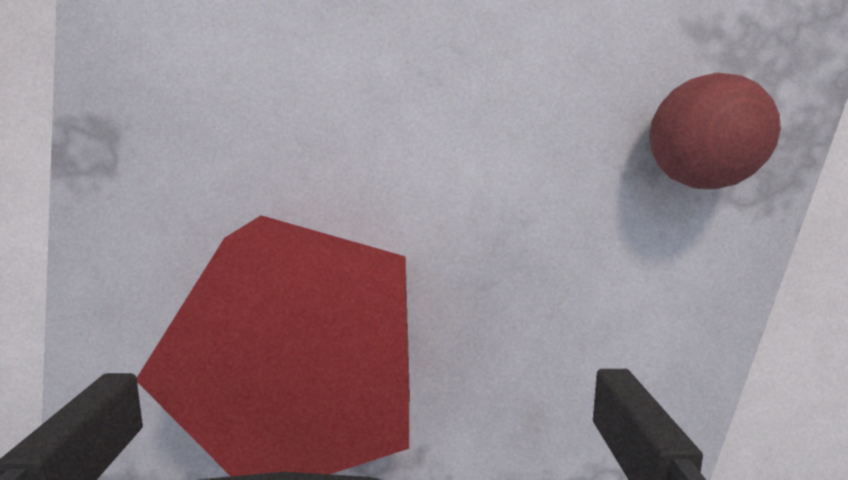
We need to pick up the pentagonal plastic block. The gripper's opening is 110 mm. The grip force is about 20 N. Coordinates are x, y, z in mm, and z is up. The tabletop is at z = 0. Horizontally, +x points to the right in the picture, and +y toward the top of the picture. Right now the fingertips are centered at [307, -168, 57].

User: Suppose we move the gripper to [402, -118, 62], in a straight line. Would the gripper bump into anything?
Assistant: No

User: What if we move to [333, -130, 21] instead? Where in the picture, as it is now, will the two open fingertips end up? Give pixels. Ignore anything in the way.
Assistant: [278, 217] and [647, 217]

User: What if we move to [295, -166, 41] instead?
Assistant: [124, 361] and [530, 357]

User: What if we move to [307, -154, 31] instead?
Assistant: [181, 306] and [565, 304]
